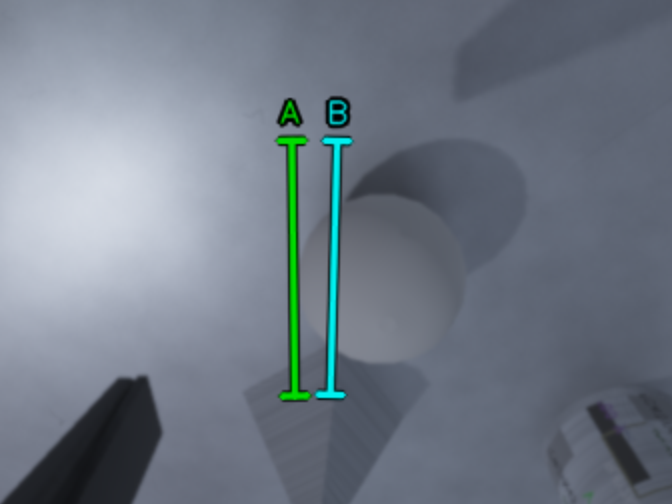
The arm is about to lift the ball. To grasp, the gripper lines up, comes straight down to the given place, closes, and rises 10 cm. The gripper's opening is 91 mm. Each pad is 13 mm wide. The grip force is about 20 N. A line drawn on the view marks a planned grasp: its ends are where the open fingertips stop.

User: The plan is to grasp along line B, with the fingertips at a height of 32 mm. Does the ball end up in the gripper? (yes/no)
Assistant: yes
